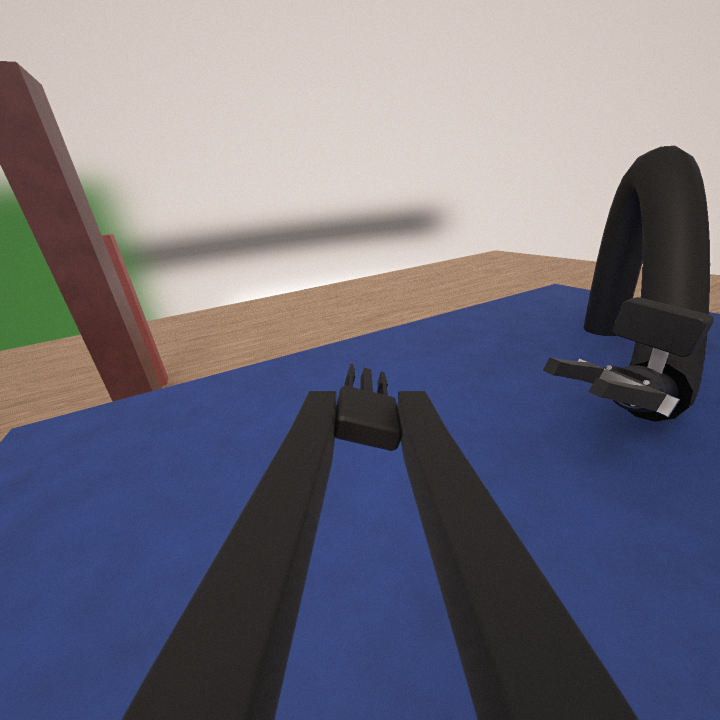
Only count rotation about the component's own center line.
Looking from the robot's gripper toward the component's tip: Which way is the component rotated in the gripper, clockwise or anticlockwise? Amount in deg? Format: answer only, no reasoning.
Clockwise, 15°
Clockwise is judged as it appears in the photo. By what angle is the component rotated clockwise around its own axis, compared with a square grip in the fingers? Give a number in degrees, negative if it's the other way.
15
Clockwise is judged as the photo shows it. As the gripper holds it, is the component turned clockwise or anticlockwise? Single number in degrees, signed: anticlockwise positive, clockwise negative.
-15
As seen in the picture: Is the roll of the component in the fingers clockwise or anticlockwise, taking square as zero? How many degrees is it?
Clockwise, 15°
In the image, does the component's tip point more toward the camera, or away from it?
Away
